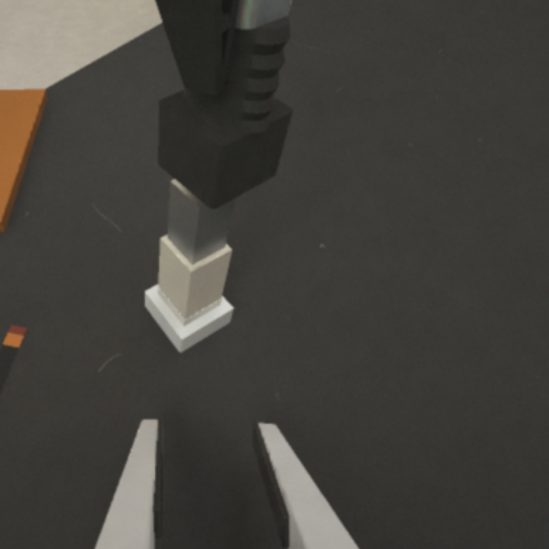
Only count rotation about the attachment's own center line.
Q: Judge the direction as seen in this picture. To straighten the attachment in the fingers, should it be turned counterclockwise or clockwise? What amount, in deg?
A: Counterclockwise, 18°

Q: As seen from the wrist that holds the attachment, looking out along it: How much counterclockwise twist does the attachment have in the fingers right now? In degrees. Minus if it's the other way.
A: -18
